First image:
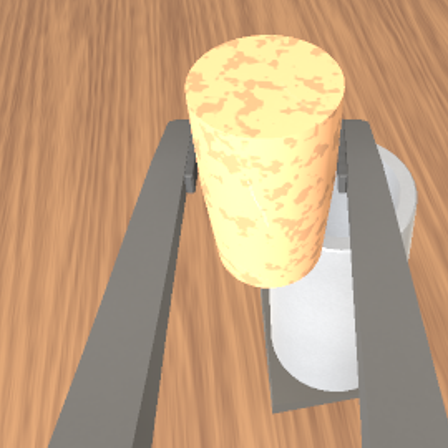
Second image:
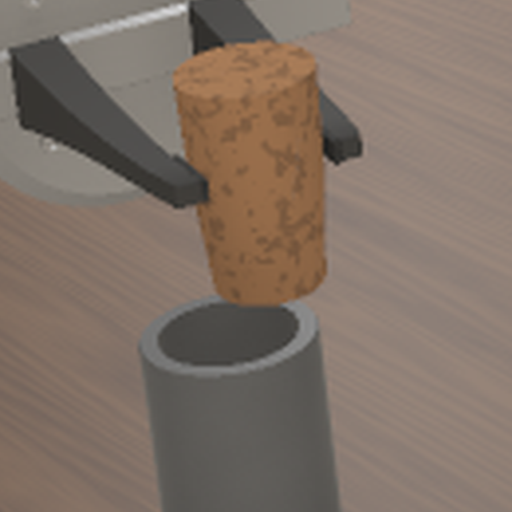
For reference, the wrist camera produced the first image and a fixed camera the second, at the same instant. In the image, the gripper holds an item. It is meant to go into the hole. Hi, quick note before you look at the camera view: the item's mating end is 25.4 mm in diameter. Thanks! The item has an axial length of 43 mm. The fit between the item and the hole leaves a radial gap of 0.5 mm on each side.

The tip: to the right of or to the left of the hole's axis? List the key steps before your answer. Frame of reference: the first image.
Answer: Tip at [270, 242], hole at [341, 188]
Gap along the axis ≈ 0.2 mm
Pushed straight in, it lands at [270, 243]
Its miss has a component of 69.9 px to the left
Scale that way ≈ 4.69 px/mm
Offset = 69.9 / 4.69 = 14.9 mm
So: Left

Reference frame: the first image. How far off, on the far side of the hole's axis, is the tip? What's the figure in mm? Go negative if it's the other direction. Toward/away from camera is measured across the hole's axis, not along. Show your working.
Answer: The first image: tip at [270, 242], hole at [341, 188]
The second image: tip at [270, 279], hole at [228, 332]
Let g be the gap along the axis, d the offset away from the first image's camera, and s the offset to the right in the first image
s ≈ -14.9 mm
In the first image it looks -11.9 mm out along the axis: 0.66 g + 0.75 d + 0.05 s = -11.9
In the second image it looks 8.7 mm out along the axis: 0.9 g - 0.42 d - 0.15 s = 8.7
Solving: g = 0.2 mm, d = -15.0 mm
So: -15.0

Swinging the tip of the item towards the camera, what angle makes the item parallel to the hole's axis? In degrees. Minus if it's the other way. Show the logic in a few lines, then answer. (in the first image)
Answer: If it were straight, the item would be seen about 37° from end-on
It's seen about 37° from end-on
Its back end leans 37 - 37 = 0°
So: 0

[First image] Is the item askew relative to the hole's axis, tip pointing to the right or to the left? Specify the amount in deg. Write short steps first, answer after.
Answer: Tip at [270, 242]
30 mm back along its center line: [267, 138]
If it were straight, that would be at [266, 138]
The difference has a component of 0.4 px to the right
At about 5.55 px/mm, that's 0.4 / 5.55 = 0.1 mm
Its back end leans asin(0.1 / 30) = 0° that way
So: 0°
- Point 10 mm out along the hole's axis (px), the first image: [342, 157]
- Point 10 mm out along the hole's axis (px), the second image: [222, 283]
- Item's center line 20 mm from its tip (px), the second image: [258, 183]
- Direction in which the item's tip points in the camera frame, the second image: [0.11, 0.95, 0.28]
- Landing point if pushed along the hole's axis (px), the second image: [270, 280]
